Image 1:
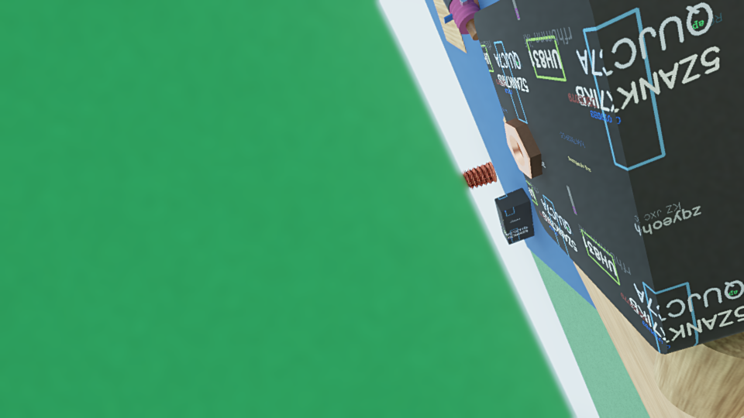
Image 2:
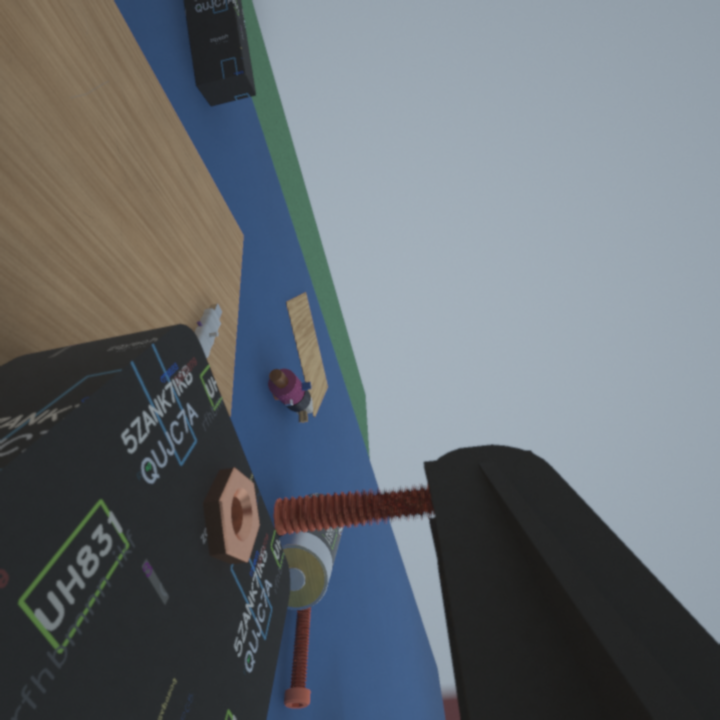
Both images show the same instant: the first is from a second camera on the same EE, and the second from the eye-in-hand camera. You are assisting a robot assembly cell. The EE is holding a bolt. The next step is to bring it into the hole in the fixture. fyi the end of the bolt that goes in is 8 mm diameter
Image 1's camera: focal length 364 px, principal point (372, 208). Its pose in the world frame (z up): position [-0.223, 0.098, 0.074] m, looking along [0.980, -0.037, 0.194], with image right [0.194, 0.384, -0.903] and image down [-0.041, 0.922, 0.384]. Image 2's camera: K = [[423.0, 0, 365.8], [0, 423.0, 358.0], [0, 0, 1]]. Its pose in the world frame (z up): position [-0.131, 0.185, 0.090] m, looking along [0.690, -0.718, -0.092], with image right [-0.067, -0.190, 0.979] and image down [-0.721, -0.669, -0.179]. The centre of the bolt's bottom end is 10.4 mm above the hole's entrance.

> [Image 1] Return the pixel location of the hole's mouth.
(516, 150)
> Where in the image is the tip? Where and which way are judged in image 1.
(493, 171)
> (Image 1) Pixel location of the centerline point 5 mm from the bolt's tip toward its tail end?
(479, 176)
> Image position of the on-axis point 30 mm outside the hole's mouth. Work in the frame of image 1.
(436, 184)
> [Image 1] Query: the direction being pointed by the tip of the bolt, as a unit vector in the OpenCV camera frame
[0.93, -0.31, -0.19]
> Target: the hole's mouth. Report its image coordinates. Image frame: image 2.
(242, 514)
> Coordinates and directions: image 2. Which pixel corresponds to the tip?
(278, 516)
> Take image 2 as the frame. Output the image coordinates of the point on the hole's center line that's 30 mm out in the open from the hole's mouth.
(366, 495)
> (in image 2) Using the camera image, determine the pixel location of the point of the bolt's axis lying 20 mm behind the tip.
(367, 507)
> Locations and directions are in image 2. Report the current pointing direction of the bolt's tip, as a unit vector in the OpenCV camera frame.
[-0.99, 0.12, 0.04]
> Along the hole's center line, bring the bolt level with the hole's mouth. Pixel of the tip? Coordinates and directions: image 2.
(233, 523)
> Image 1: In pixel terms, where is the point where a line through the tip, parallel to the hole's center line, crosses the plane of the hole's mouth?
(523, 159)
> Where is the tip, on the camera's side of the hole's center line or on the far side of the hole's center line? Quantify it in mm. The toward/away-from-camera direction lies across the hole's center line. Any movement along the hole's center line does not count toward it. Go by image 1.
4 mm to the camera's side
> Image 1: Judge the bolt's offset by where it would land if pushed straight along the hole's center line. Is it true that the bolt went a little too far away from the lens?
No
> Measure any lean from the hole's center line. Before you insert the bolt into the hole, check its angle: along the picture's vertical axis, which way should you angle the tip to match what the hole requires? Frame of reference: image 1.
Up
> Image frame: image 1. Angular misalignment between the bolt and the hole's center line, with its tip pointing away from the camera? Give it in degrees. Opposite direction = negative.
0
